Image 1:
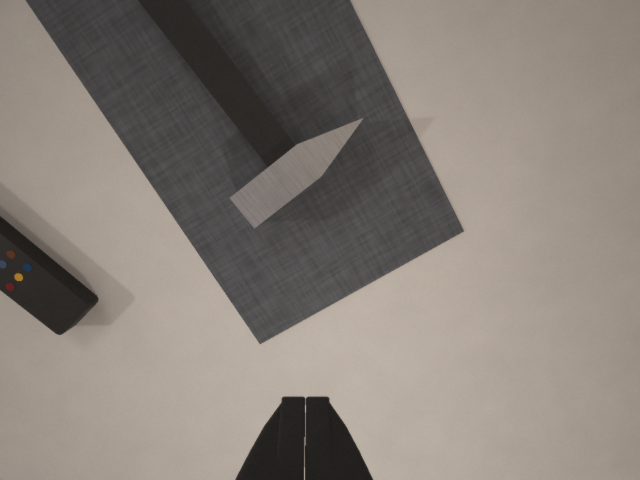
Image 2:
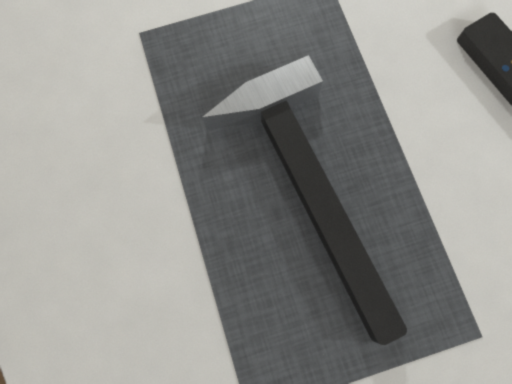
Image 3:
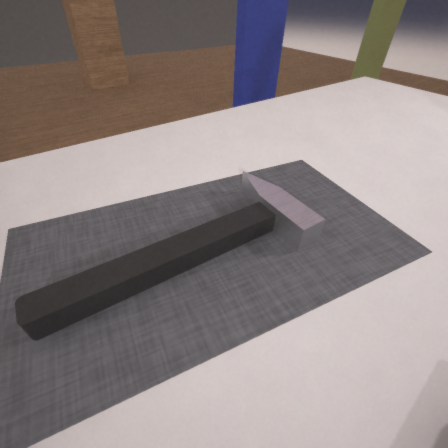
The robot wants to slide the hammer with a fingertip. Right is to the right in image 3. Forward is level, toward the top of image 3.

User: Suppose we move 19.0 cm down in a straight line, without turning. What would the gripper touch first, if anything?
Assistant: Nothing
